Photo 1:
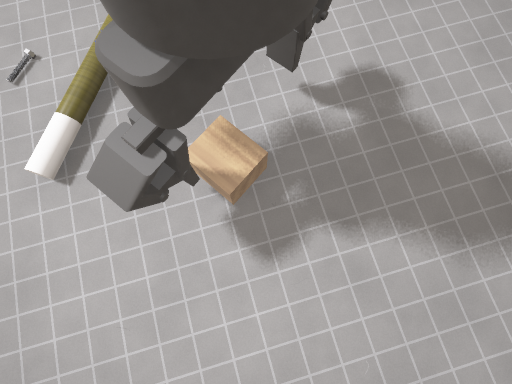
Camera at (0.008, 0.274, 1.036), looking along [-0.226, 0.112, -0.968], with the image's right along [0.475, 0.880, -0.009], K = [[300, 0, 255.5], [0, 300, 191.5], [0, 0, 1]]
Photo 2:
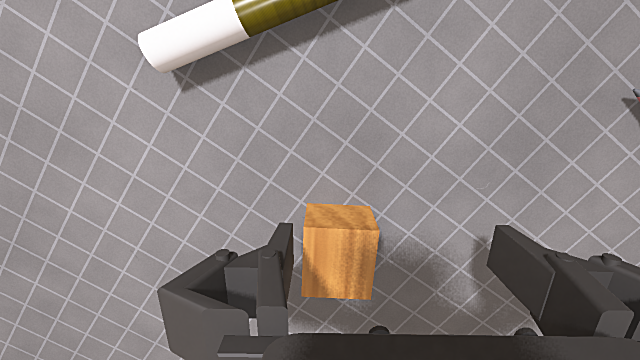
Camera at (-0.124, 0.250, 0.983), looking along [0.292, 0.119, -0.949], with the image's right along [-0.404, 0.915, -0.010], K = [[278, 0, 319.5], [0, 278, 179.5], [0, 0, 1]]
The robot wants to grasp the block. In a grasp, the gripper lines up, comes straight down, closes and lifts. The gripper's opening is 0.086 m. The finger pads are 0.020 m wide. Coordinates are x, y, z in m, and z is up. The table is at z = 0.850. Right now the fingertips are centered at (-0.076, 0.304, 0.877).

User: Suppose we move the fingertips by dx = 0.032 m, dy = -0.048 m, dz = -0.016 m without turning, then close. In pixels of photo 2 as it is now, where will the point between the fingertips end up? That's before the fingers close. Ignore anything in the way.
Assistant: (269, 244)

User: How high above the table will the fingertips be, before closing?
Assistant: 0.011 m

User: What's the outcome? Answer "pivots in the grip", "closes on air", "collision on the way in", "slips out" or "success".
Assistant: collision on the way in

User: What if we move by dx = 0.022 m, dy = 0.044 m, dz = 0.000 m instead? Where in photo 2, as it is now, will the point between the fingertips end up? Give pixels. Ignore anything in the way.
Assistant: (451, 314)
